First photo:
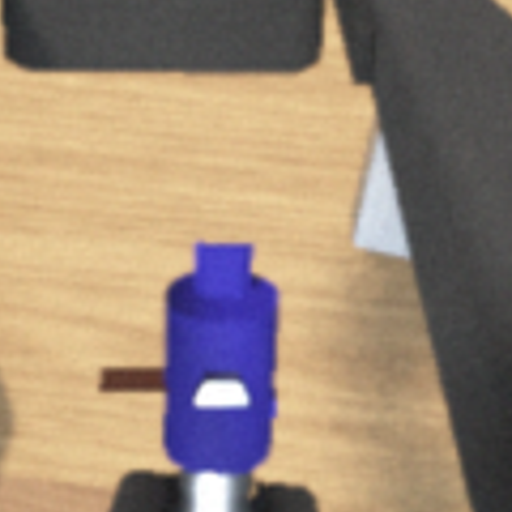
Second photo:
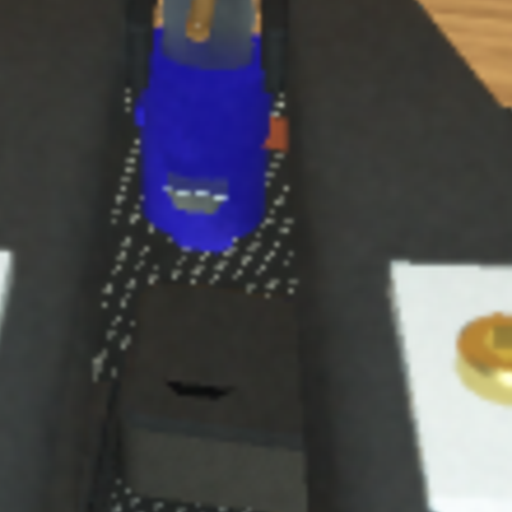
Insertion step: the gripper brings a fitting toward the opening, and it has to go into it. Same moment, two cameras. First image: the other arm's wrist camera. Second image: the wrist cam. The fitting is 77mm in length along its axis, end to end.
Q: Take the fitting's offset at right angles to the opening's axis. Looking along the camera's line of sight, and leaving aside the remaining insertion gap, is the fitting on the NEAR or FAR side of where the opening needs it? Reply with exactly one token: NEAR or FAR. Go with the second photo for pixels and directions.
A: FAR

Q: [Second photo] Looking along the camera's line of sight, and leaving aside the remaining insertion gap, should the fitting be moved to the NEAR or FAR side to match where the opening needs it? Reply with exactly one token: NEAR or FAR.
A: NEAR

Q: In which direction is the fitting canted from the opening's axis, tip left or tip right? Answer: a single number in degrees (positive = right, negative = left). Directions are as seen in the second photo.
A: 0

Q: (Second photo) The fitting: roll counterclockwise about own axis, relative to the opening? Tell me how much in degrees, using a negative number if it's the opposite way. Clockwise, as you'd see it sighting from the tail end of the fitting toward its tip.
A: 0

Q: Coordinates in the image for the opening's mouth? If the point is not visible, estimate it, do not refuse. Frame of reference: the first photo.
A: (230, 53)

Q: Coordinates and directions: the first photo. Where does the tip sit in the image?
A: (224, 244)

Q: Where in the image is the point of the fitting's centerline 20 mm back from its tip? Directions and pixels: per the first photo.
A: (219, 382)

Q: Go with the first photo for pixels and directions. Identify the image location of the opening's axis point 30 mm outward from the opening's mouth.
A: (222, 285)

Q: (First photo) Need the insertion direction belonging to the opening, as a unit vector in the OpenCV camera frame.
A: [0.01, -0.90, -0.43]

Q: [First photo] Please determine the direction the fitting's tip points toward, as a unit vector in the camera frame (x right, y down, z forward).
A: [0.01, -0.90, -0.43]

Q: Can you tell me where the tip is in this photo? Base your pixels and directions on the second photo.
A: (201, 247)

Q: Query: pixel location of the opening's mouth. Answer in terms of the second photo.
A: (197, 391)

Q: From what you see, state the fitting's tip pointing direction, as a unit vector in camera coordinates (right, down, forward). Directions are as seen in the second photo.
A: [-0.01, 0.76, 0.65]

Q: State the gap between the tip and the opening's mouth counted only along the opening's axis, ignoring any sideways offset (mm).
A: 26

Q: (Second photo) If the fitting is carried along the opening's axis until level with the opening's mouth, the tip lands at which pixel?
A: (197, 380)

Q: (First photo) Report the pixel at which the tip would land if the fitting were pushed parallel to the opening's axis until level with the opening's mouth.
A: (231, 46)
